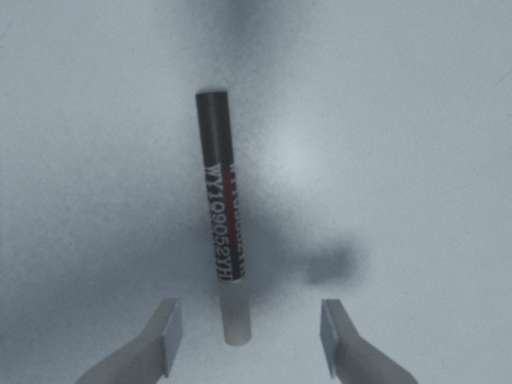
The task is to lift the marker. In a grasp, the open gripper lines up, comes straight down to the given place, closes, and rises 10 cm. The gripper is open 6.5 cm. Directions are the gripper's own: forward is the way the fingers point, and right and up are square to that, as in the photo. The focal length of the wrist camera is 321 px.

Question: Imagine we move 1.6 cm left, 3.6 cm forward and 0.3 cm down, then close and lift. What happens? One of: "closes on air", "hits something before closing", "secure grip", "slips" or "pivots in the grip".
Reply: secure grip
